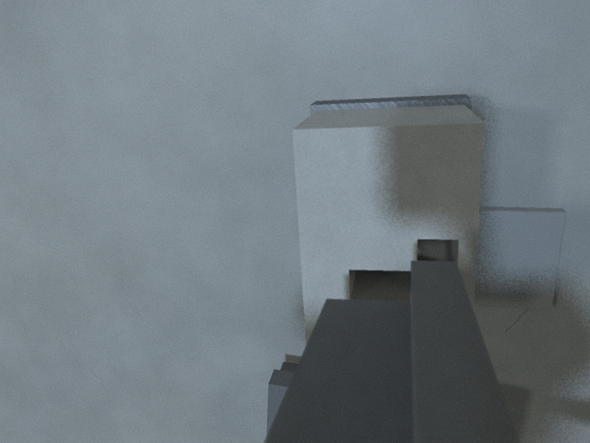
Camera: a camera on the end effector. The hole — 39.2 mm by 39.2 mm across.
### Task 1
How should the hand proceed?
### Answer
Swing the gripped T-shaped peg's back end 7.6° away from the camera, pivoting on its leading end. Move the gripped T-shaped peg 4.0 mm right and 8.2 mm away from the camera. Then guide it straight in.
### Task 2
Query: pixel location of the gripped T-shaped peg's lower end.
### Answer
(389, 320)
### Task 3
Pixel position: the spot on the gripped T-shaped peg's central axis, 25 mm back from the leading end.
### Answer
(386, 359)
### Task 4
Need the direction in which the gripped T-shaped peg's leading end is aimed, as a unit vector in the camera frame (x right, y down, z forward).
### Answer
[0.21, -0.20, 0.96]
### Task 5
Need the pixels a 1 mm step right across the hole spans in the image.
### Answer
2.7
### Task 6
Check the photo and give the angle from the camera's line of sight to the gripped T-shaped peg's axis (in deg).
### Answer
22.6
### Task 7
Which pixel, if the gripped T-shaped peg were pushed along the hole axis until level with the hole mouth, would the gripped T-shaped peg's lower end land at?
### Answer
(391, 267)
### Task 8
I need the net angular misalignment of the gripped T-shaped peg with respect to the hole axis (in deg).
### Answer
7.6
